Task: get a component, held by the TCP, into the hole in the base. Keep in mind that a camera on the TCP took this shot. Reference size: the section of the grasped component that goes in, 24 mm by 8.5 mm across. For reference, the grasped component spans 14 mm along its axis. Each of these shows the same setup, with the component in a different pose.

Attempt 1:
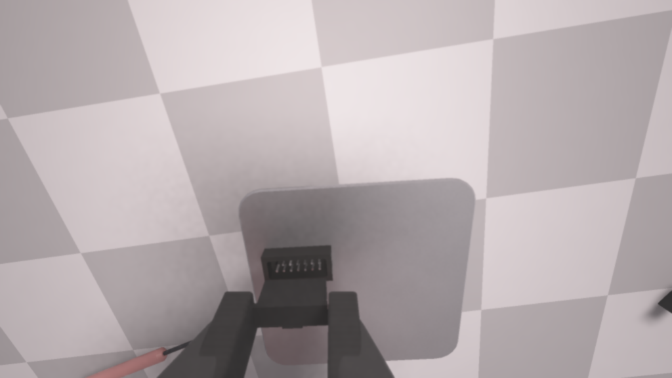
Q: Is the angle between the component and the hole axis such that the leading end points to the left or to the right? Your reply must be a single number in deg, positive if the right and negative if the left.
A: 0
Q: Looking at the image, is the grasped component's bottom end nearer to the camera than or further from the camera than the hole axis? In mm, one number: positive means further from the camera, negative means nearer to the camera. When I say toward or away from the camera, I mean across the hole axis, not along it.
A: 3.2
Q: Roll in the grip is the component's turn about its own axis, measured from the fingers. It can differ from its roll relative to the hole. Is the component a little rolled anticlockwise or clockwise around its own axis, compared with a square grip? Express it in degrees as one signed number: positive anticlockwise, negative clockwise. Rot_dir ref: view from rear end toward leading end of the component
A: 3
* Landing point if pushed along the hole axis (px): [298, 276]

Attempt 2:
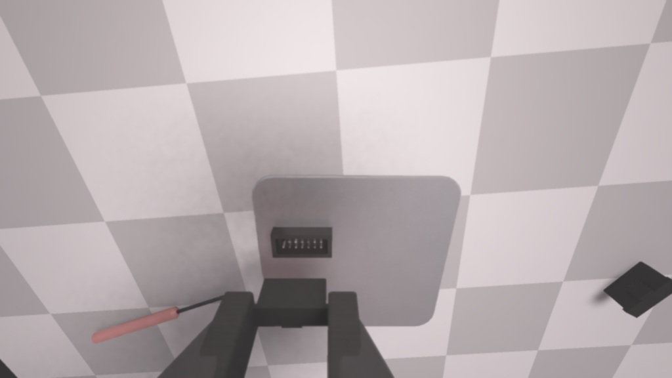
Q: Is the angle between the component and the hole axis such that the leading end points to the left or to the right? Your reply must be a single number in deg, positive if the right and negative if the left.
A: 0
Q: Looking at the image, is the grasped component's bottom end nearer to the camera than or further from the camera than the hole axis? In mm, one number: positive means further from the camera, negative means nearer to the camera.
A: 0.0
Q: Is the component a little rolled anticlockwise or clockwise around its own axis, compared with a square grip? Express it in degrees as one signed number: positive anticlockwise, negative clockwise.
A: 0
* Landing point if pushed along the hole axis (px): [301, 246]

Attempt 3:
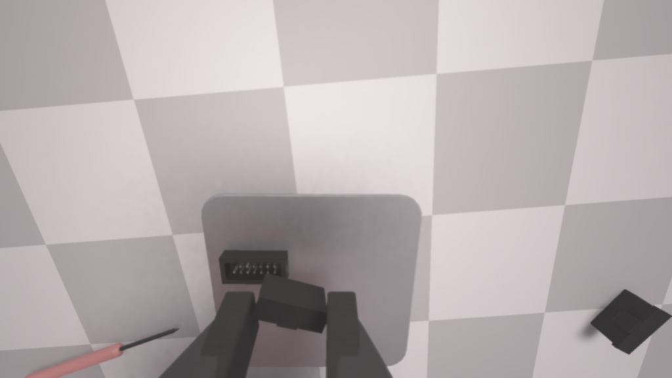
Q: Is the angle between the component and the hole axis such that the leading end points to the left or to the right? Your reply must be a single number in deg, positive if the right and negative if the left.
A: -6
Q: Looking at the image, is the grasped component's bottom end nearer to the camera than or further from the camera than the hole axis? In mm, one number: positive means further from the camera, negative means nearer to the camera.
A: -6.9
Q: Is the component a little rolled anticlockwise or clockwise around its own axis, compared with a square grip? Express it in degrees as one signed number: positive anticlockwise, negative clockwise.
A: -21
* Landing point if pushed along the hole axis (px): [296, 269]

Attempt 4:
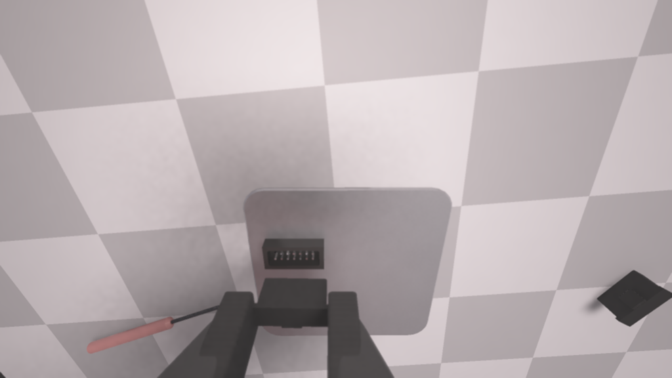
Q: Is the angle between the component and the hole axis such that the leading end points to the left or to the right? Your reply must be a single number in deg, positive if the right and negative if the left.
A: 1
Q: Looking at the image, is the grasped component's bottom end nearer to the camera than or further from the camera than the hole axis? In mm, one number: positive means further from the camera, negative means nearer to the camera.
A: -6.1
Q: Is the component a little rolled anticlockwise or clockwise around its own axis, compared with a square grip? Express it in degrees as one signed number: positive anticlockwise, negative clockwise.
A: 0
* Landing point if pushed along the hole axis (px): [301, 249]

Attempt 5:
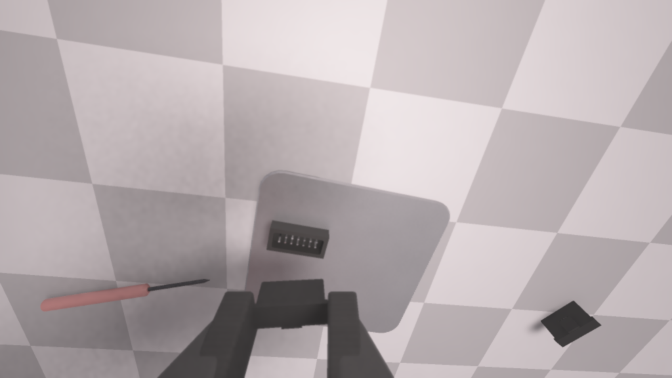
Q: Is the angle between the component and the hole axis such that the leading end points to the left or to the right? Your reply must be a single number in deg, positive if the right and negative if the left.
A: -1
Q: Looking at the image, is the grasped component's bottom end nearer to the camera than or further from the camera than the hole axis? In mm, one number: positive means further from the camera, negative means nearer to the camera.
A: 0.1
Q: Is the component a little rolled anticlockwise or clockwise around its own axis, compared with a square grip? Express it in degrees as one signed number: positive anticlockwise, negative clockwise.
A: 0
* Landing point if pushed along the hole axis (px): [298, 244]

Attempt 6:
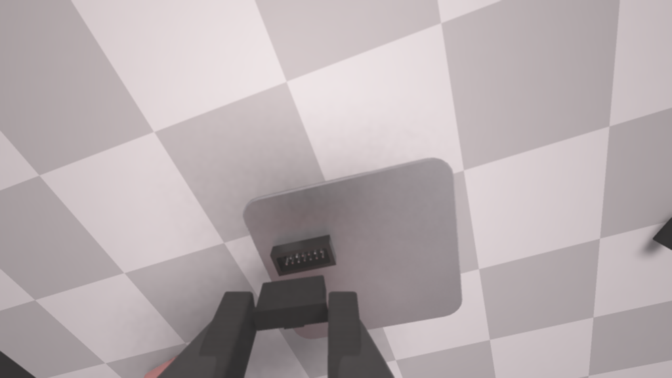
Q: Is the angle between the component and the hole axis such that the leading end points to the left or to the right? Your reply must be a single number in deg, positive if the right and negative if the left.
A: -1
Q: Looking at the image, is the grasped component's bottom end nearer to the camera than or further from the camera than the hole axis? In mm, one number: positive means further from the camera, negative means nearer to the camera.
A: -4.7
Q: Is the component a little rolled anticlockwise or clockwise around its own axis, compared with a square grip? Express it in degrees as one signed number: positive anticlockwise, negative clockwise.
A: 8
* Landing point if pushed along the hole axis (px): [300, 251]

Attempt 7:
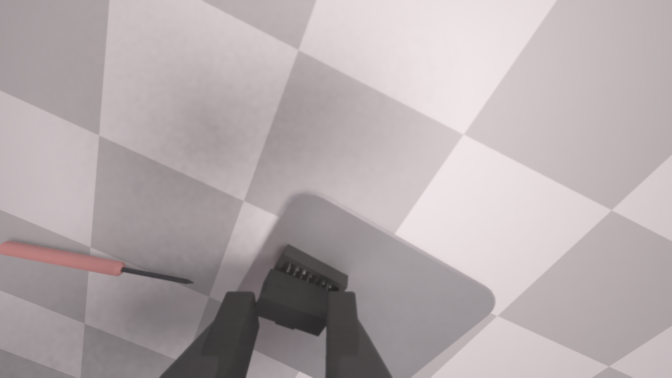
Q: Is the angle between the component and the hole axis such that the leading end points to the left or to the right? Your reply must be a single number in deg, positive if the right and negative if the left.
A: -7
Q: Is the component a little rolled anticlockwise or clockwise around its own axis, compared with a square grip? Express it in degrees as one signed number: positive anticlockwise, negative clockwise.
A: -27
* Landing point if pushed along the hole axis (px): [297, 280]
